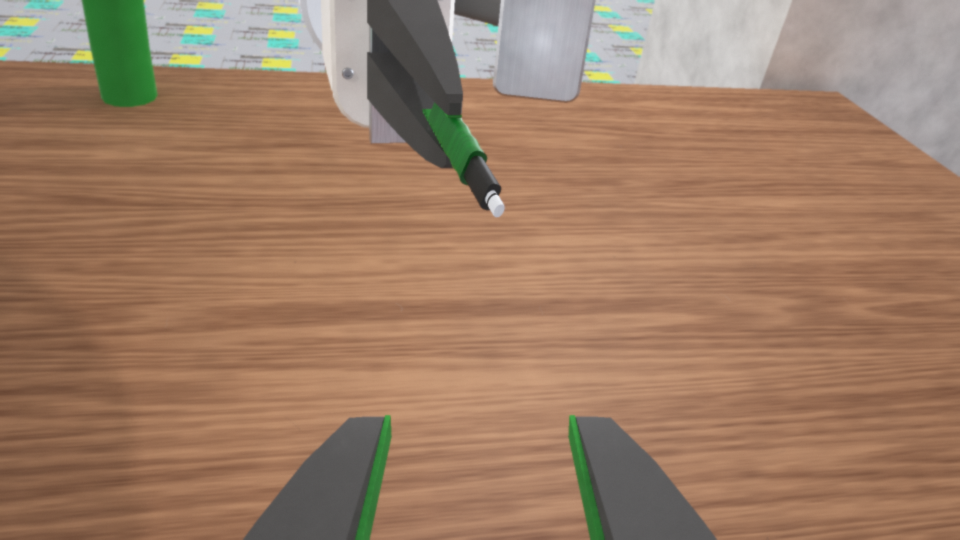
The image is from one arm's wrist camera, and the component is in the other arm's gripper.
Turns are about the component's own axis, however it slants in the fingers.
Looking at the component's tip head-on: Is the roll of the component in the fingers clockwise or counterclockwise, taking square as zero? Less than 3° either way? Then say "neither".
clockwise
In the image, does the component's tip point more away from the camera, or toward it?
toward
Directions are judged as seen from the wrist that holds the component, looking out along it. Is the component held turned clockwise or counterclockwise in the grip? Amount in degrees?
20° counterclockwise
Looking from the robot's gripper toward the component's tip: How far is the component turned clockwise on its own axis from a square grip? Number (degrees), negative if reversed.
-20
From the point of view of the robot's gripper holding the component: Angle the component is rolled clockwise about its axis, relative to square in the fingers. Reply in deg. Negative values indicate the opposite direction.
-20
